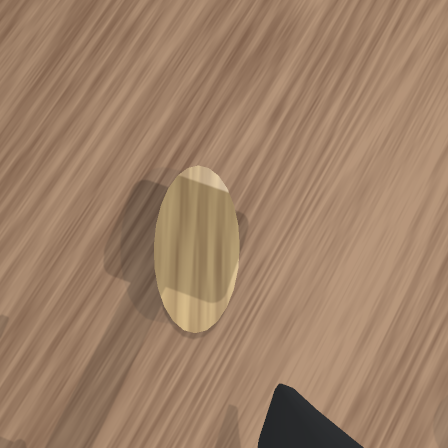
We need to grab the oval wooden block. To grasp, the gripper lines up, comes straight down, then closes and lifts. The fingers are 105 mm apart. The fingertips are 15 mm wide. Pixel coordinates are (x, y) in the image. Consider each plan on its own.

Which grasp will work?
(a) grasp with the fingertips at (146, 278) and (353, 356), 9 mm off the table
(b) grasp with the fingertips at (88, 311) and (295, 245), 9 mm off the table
(b)

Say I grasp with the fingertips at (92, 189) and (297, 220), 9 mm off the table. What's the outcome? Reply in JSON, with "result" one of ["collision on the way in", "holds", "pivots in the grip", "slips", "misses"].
{"result": "holds"}

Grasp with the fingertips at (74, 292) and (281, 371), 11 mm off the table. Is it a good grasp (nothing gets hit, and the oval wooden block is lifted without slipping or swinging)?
No.

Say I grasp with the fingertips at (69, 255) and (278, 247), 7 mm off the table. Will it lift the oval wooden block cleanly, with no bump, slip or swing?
Yes

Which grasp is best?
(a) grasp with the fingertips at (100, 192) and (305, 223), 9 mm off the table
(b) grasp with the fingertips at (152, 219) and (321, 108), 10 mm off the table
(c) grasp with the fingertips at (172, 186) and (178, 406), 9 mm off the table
(a)

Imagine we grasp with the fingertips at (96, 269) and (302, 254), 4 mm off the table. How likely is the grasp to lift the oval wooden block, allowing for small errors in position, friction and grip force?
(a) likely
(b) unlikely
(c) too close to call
a

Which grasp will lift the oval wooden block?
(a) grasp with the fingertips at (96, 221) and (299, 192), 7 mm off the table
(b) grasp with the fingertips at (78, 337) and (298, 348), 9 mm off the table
(a)
